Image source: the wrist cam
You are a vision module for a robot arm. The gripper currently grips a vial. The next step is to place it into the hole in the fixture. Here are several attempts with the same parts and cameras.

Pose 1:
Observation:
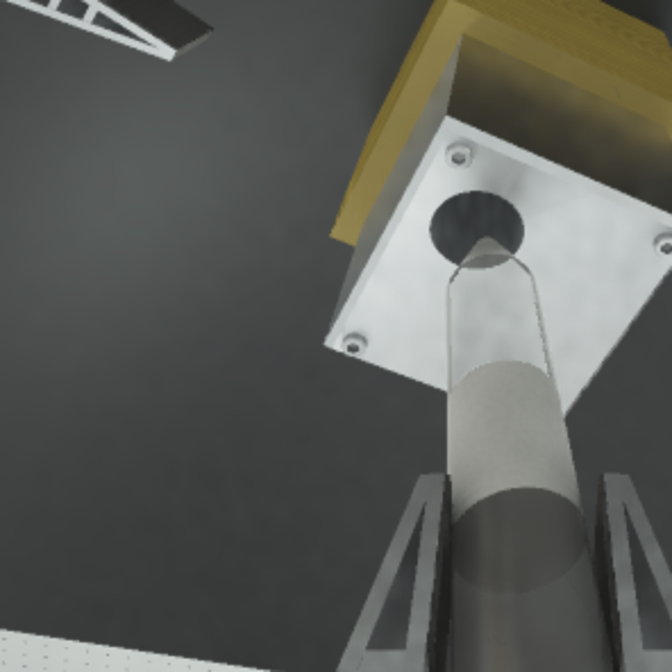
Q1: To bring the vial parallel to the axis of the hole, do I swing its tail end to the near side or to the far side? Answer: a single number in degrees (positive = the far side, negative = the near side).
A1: 6.0
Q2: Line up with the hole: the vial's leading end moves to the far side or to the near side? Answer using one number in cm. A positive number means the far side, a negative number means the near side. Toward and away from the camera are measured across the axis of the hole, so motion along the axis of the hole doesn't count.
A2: 0.0
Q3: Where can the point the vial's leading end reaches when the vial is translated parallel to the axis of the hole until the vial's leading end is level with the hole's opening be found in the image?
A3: (487, 231)

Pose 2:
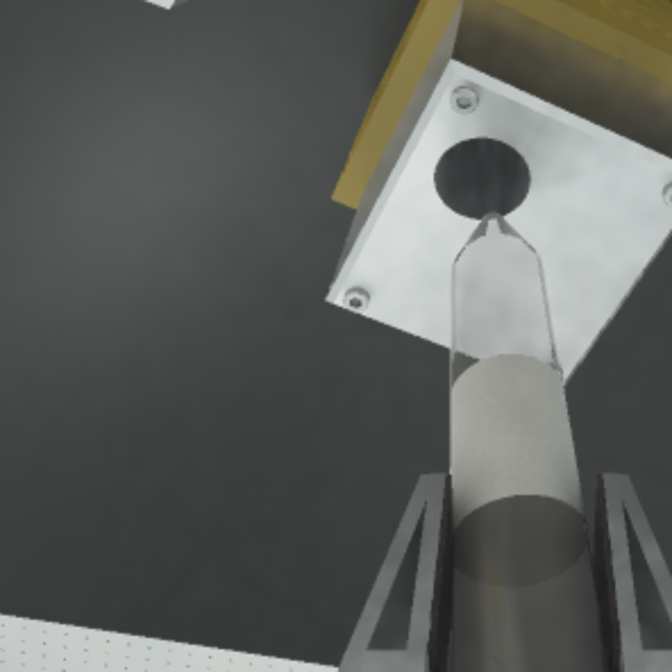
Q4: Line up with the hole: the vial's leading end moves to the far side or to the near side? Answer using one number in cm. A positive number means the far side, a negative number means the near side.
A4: -0.6
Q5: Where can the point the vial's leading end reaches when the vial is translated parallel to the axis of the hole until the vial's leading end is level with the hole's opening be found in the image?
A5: (493, 204)

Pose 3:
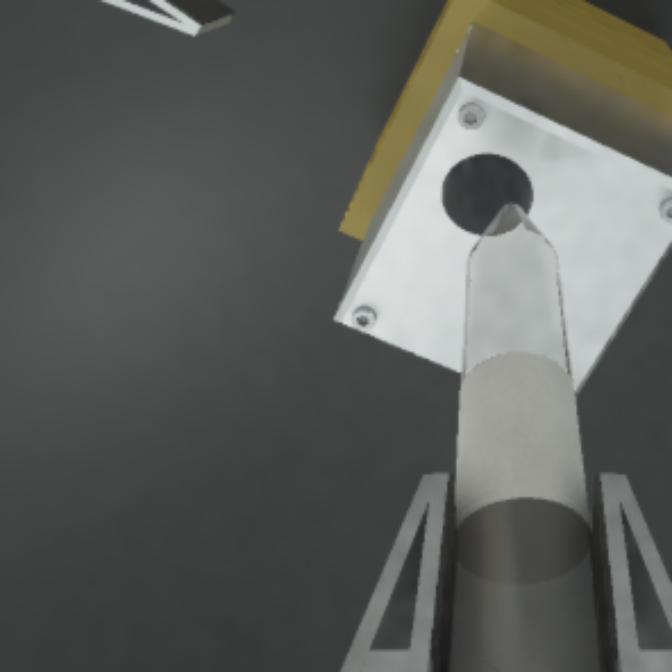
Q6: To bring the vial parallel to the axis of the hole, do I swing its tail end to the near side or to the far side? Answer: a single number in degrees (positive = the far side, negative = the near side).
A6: -7.7
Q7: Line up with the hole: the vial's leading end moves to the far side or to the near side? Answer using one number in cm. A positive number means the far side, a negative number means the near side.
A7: 0.2
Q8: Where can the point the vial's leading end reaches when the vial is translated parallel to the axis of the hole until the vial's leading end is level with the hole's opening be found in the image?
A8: (511, 186)

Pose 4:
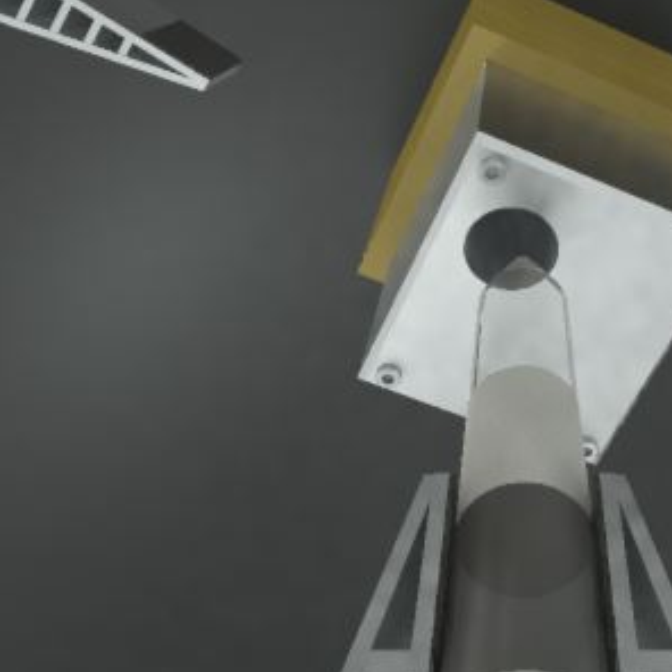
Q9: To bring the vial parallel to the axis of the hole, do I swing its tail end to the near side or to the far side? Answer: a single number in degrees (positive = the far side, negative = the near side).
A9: 5.1
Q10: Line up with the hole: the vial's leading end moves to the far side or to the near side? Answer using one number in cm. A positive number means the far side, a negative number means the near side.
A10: -0.2
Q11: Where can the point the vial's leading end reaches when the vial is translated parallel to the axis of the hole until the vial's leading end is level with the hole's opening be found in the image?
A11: (522, 258)

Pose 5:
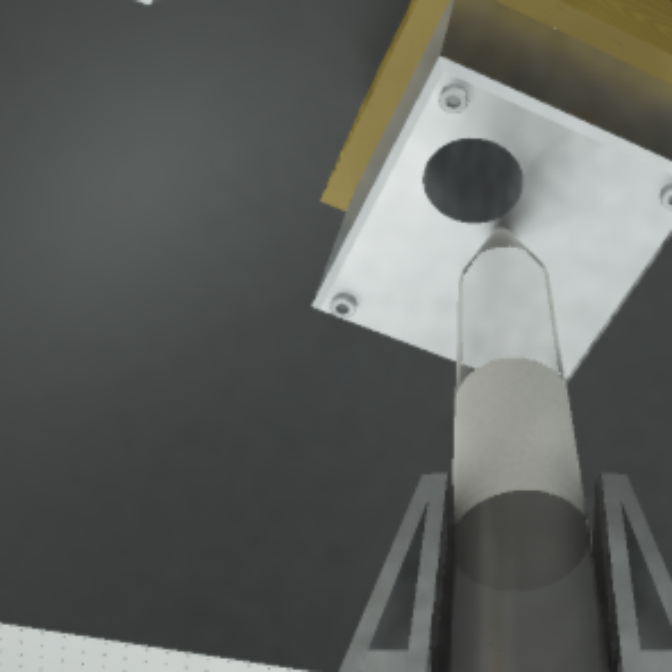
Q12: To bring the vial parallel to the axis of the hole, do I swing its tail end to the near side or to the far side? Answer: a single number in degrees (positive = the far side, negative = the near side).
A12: 3.7
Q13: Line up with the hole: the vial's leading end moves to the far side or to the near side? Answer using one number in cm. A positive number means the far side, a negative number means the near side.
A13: -1.2
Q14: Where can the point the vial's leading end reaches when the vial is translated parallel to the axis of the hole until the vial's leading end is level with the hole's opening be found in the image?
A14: (501, 235)

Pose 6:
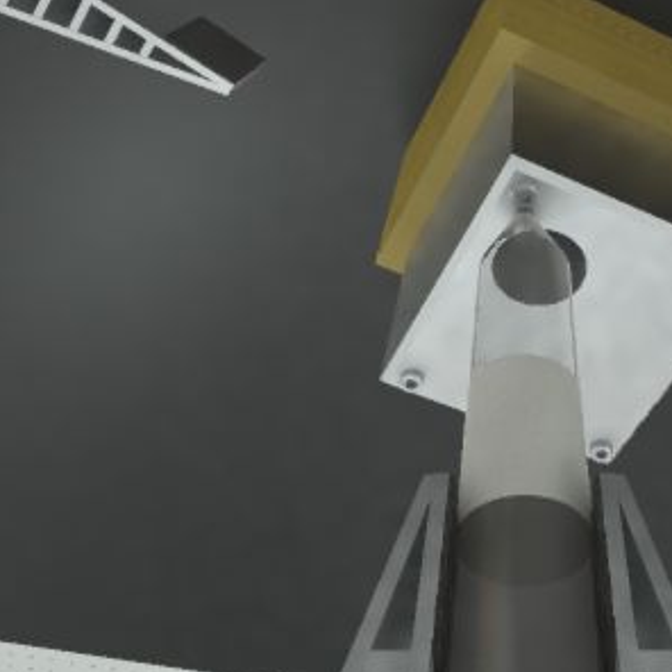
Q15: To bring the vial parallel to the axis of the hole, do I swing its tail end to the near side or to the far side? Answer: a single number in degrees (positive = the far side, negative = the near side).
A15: 0.0
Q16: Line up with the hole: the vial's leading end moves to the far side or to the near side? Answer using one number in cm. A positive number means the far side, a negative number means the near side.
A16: 1.2
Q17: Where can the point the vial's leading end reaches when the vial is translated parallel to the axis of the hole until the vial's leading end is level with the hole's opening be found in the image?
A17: (524, 220)

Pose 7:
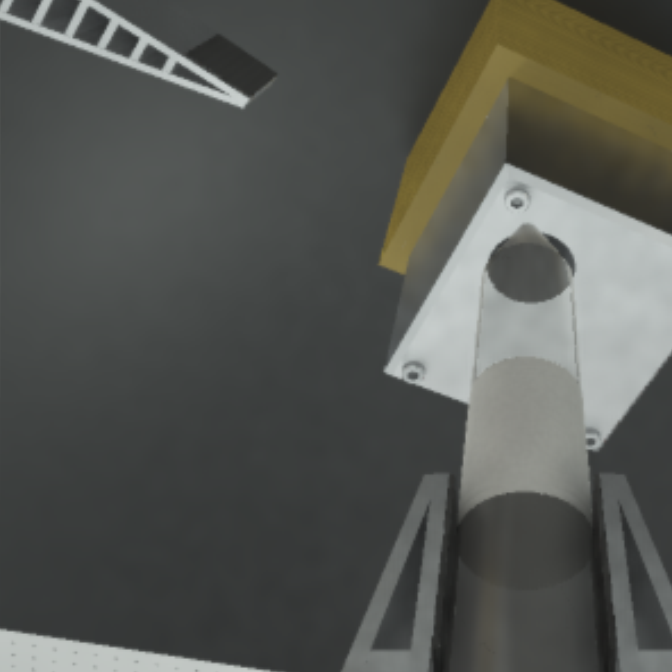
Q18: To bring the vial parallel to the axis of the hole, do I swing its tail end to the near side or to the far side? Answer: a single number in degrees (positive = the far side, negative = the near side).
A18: 2.4
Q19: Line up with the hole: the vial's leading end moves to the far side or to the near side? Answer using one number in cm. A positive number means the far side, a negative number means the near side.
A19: 1.7
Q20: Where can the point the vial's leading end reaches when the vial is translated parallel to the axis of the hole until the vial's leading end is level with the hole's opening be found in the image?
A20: (527, 200)

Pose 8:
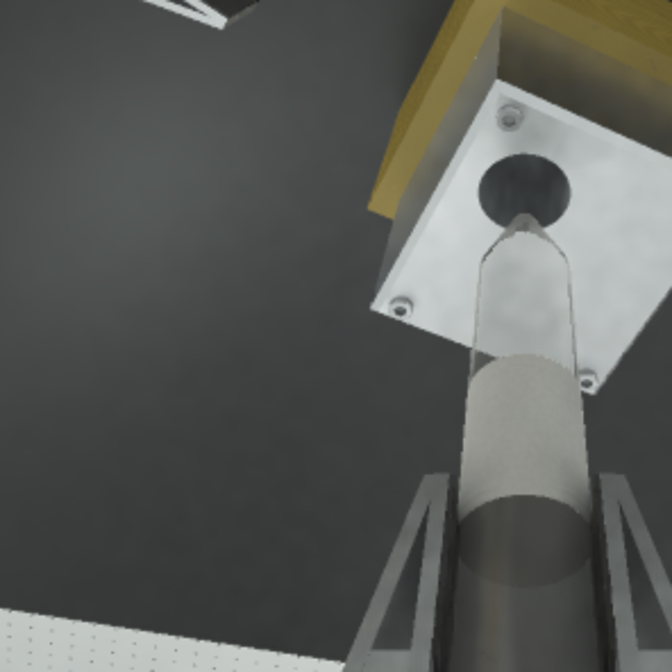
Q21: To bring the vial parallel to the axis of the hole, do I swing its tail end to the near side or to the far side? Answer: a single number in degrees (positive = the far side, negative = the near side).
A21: 0.0
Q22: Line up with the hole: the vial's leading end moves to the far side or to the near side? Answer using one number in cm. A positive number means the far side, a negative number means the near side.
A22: 0.0
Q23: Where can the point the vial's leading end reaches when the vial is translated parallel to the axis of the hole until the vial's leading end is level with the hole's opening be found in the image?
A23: (524, 193)
